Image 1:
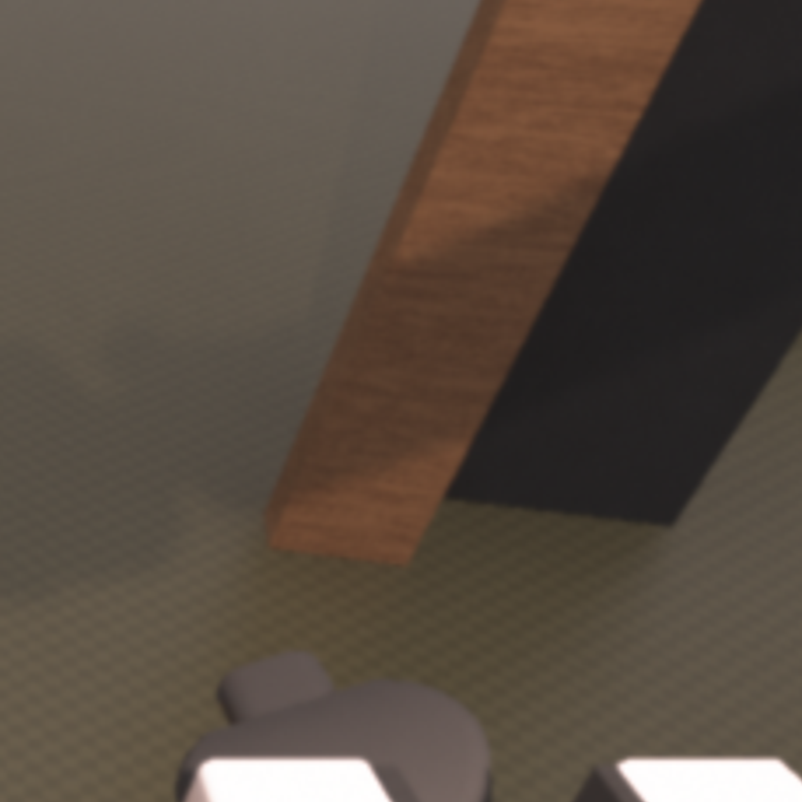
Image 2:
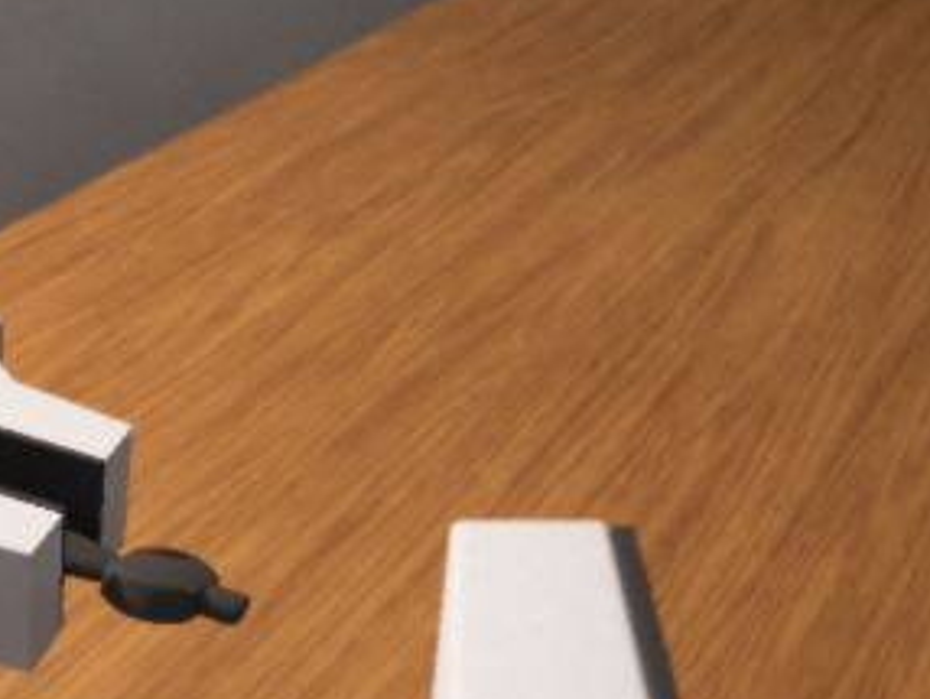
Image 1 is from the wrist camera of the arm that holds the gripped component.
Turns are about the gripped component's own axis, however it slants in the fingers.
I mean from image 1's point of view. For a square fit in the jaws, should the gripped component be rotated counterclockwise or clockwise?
clockwise

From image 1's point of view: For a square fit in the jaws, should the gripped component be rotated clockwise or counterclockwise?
clockwise

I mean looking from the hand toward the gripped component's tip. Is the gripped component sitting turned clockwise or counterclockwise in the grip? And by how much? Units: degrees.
counterclockwise, 25°
